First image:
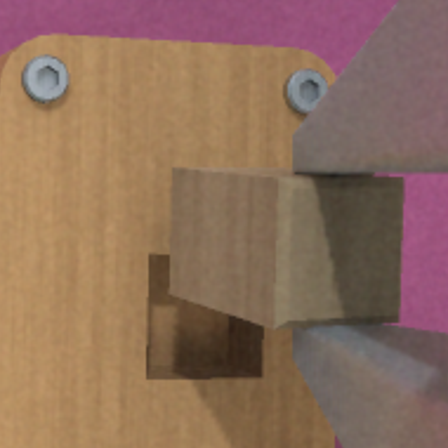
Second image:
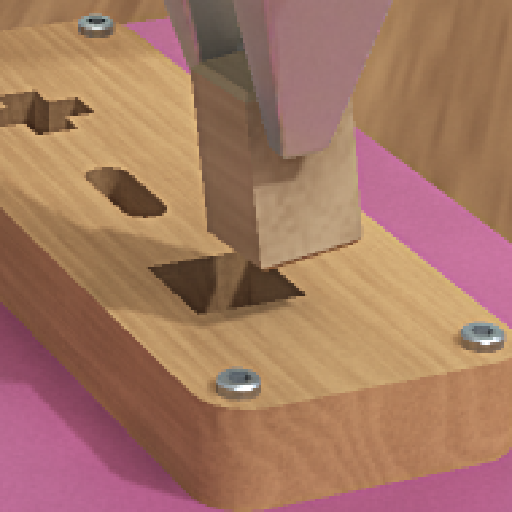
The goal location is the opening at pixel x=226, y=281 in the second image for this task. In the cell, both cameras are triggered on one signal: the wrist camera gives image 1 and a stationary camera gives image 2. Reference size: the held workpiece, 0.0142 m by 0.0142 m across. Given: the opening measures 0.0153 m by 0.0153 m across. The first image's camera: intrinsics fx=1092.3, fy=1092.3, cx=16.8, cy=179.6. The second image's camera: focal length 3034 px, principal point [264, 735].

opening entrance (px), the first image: [206, 316]
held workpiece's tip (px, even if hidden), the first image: [222, 229]
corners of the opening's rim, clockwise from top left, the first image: [149, 253], [265, 255], [262, 378], [145, 380]
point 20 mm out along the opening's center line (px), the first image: [280, 339]
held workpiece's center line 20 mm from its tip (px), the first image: [326, 249]
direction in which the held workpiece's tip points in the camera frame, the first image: [-0.33, -0.06, 0.94]
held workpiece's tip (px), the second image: [285, 241]
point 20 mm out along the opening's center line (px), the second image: [231, 133]
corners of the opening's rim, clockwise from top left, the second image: [146, 267], [252, 249], [306, 295], [198, 314]
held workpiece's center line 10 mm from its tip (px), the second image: [278, 166]
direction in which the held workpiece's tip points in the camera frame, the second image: [0.09, 0.83, 0.55]
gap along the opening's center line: 10 mm
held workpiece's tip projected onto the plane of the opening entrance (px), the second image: [282, 313]
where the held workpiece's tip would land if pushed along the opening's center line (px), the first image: [190, 225]

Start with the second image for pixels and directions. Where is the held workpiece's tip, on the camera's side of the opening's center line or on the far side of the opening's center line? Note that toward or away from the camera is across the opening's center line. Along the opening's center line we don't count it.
camera's side
